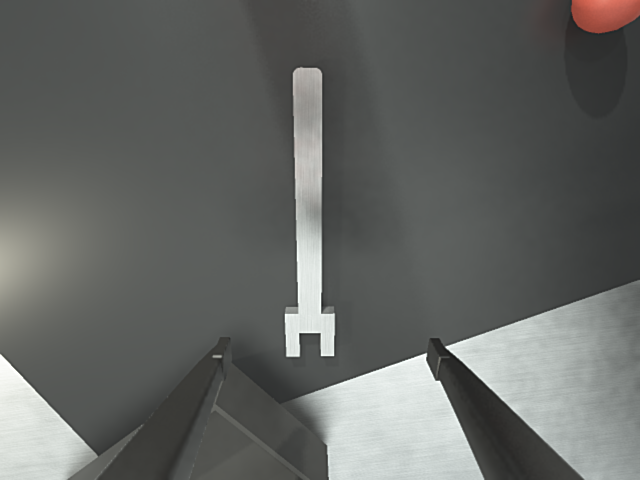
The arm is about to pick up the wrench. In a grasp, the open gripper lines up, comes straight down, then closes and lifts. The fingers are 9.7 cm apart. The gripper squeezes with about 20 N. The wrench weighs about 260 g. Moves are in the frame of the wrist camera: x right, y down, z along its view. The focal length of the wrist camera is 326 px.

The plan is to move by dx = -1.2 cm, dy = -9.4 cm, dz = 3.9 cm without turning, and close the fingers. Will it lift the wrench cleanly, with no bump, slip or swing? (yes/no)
yes

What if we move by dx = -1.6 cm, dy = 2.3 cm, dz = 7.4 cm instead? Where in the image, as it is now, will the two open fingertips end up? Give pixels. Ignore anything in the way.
[236, 346] and [370, 346]

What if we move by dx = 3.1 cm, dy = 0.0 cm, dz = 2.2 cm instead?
[297, 334] and [469, 335]

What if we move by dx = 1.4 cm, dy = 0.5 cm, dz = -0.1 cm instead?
[260, 359] and [456, 359]

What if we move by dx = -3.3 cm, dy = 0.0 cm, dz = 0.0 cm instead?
[163, 348] and [360, 349]

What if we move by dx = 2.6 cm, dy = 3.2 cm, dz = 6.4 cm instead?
[294, 363] and [433, 364]

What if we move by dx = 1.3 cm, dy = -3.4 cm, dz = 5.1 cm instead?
[273, 268] and [421, 270]

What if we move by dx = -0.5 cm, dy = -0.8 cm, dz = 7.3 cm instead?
[251, 303] and [386, 304]

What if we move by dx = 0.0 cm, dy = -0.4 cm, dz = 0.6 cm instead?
[234, 337] and [423, 338]
